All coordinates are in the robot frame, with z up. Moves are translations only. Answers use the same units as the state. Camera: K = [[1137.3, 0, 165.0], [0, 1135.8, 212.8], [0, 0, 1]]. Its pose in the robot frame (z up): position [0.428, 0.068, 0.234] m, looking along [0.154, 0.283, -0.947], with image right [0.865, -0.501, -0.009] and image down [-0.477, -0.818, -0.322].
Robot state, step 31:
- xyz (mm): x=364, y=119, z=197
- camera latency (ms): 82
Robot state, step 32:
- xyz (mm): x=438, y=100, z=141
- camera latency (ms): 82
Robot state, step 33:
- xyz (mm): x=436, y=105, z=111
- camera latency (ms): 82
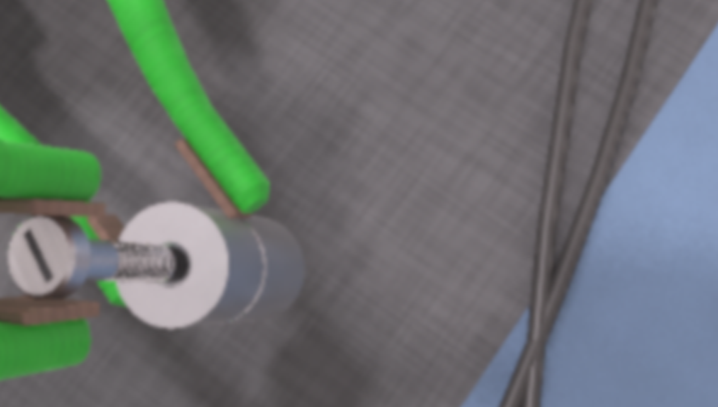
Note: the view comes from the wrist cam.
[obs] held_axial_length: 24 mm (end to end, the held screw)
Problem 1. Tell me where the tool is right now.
x=436, y=105, z=111

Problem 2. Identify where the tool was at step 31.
x=364, y=119, z=197
